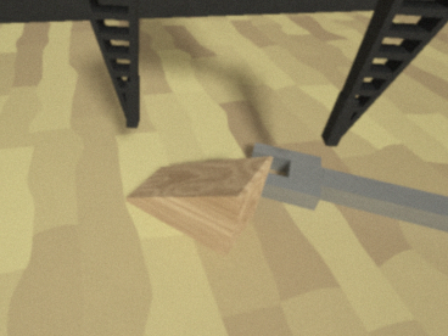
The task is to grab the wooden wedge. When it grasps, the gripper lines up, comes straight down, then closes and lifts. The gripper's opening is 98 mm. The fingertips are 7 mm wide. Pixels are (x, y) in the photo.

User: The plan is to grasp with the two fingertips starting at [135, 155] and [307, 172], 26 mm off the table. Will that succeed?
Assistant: No
